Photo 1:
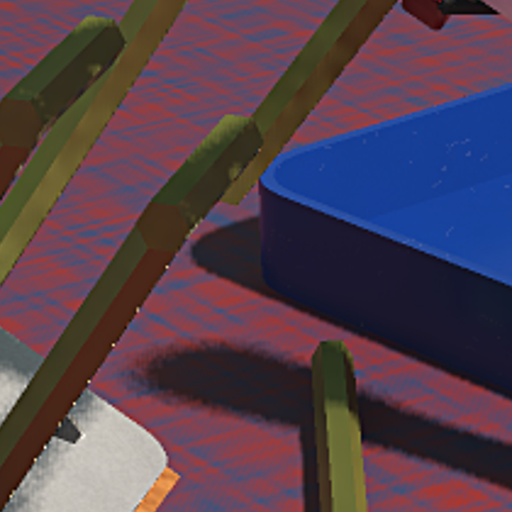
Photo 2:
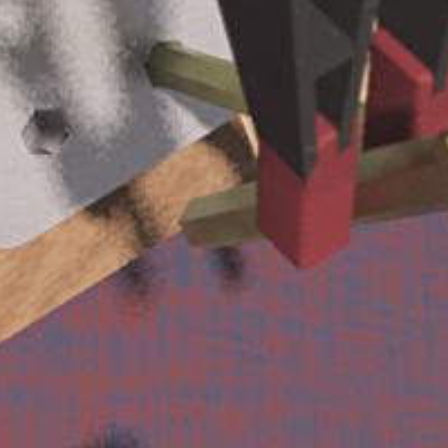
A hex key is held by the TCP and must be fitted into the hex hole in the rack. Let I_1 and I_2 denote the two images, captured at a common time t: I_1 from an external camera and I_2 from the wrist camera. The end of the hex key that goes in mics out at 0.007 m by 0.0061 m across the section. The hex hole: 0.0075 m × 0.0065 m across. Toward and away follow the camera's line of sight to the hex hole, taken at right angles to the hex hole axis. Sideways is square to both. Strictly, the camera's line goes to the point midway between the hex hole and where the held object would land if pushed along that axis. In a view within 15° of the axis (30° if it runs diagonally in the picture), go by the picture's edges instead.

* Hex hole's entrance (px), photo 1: x=61, y=424
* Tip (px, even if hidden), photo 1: x=224, y=187
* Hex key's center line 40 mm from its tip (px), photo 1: x=348, y=26
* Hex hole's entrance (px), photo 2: x=47, y=133
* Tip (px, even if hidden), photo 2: x=203, y=223
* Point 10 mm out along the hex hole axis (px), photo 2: x=76, y=146
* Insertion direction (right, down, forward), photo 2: [-0.57, -0.23, 0.79]
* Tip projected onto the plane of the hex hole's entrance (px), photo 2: x=56, y=153
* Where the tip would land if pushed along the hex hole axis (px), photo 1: x=69, y=416
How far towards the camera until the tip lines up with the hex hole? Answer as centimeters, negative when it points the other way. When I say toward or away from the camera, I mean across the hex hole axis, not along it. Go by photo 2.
0.26
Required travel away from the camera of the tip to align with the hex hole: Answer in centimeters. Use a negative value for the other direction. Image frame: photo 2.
-0.26
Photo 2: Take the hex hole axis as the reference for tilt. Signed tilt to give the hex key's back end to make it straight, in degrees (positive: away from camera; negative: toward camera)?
+19°
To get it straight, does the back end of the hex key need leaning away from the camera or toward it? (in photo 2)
Away from the camera
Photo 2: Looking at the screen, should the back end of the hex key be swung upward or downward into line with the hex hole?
downward
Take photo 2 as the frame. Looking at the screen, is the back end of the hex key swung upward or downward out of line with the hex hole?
upward
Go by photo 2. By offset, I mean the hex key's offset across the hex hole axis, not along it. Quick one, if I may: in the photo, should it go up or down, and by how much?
Up, 2.1 mm
